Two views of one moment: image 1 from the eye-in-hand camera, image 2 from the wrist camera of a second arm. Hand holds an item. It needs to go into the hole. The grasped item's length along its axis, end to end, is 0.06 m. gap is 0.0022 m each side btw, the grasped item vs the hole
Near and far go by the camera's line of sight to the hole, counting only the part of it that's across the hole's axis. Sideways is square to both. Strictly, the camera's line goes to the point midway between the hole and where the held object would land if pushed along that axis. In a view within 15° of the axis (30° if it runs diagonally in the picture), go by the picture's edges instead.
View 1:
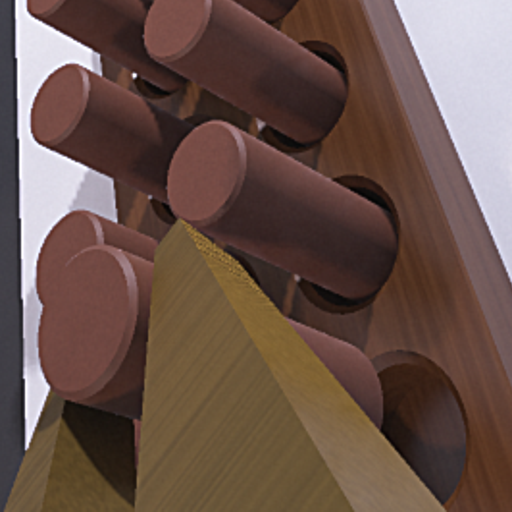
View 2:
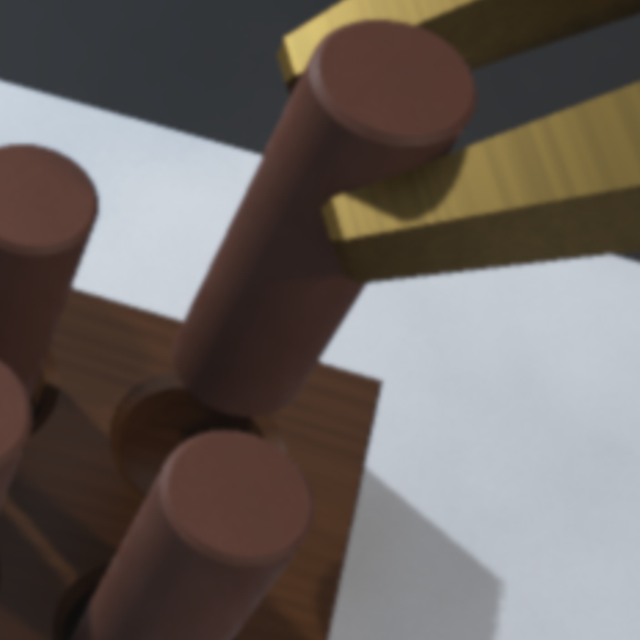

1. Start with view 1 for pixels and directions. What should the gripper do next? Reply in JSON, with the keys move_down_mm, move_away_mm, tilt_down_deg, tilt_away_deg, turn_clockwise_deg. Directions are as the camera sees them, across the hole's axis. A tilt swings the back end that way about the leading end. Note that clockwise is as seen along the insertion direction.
{"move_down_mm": 1.0, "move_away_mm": 0.7, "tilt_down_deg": 0, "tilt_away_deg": 0, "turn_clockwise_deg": 0}
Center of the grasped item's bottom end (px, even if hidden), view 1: (336, 406)
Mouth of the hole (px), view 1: (400, 435)
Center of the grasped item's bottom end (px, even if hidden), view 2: (237, 363)
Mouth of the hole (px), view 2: (197, 444)
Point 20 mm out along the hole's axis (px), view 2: (236, 374)
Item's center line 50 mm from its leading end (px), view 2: (364, 132)
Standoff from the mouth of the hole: 21.1 mm
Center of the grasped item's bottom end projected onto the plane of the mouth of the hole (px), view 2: (196, 437)
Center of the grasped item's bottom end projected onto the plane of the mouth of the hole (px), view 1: (404, 430)
